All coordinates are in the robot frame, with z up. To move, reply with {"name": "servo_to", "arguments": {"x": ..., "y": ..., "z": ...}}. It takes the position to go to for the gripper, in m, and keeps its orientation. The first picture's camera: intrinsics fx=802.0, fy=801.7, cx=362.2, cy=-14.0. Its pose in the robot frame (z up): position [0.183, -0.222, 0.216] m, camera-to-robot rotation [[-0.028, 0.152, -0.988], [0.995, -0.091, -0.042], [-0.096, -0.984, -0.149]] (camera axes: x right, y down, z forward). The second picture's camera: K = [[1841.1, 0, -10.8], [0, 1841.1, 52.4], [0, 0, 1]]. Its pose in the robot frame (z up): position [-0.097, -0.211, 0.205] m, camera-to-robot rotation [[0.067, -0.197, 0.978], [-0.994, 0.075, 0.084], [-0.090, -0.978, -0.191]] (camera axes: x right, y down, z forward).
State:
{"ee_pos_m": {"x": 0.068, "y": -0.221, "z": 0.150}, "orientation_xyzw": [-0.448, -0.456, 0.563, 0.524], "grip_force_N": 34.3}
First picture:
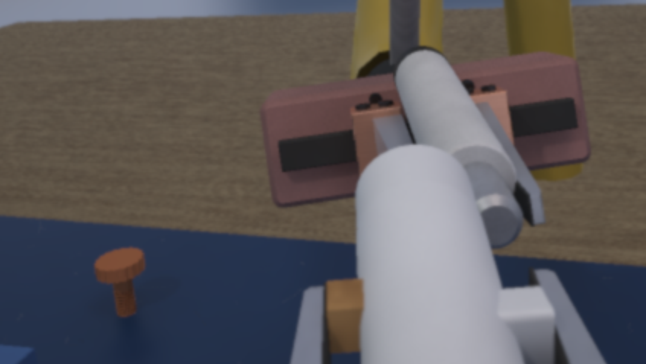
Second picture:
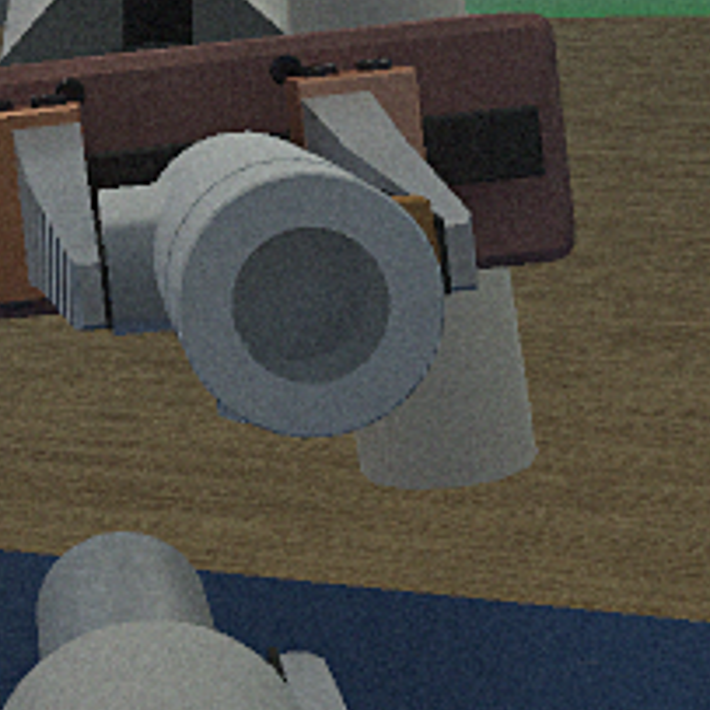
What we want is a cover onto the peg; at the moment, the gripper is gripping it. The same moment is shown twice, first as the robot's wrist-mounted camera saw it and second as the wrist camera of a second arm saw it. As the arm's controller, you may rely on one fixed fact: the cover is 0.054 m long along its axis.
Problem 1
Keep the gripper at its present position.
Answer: {"name": "servo_to", "arguments": {"x": 0.068, "y": -0.221, "z": 0.150}}
